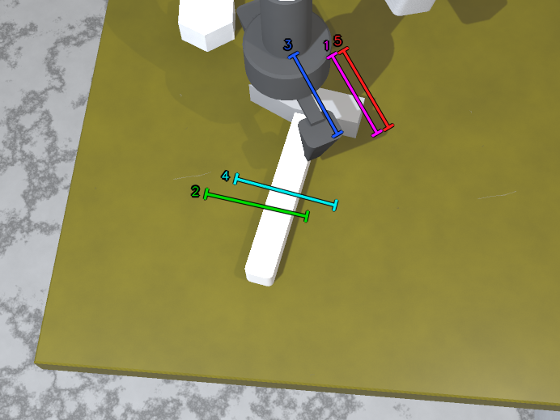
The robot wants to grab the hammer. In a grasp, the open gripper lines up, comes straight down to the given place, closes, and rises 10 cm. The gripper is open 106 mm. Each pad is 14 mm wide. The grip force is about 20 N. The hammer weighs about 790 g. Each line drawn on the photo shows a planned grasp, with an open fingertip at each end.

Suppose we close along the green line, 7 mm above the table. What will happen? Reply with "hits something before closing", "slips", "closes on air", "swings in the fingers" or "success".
swings in the fingers
